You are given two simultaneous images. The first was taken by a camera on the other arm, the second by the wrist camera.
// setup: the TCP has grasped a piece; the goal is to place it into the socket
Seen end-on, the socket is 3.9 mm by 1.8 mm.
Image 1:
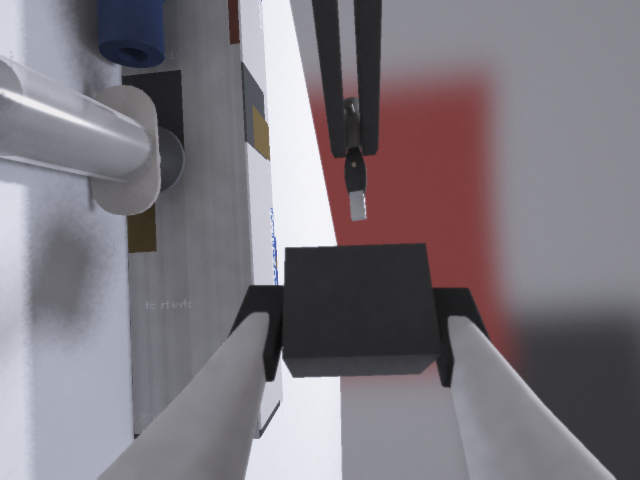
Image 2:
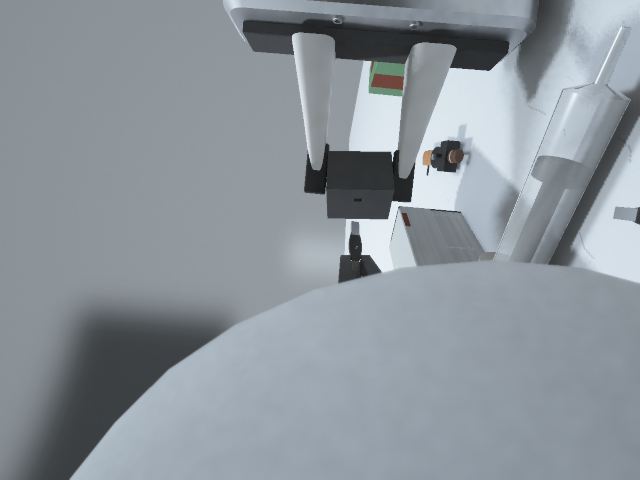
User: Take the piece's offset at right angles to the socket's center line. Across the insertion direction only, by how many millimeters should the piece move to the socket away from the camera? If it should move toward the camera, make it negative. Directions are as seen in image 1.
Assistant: -1.6 mm
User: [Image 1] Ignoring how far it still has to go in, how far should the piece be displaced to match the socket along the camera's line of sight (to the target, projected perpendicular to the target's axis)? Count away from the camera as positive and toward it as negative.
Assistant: -1.6 mm
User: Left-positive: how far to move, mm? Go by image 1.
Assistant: 1.3 mm
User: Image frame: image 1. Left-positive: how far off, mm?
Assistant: -1.3 mm
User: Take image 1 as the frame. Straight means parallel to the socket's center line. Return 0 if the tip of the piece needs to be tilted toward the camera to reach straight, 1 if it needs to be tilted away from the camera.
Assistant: 0
